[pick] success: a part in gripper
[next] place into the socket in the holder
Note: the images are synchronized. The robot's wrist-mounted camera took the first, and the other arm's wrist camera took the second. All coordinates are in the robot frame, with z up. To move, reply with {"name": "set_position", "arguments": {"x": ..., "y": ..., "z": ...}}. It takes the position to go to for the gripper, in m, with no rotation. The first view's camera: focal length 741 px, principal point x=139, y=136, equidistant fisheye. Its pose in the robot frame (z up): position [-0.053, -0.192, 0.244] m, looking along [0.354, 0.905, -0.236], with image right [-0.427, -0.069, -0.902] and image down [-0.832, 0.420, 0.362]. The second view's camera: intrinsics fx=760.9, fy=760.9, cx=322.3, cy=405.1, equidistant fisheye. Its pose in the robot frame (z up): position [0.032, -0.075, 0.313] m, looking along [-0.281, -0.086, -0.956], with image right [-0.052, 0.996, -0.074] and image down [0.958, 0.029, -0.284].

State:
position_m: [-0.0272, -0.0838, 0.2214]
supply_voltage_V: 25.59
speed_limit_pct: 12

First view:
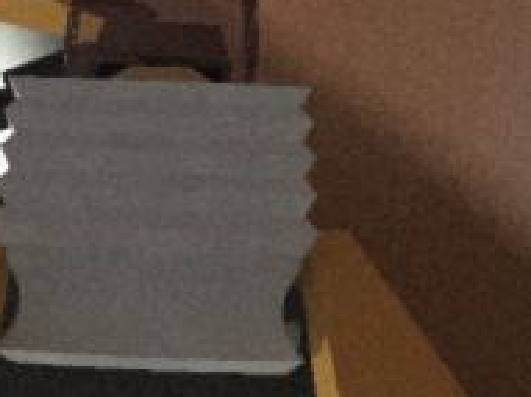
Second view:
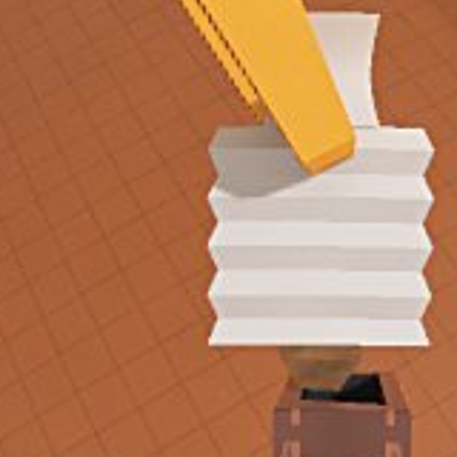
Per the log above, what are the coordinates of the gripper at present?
[-0.0272, -0.0838, 0.2214]
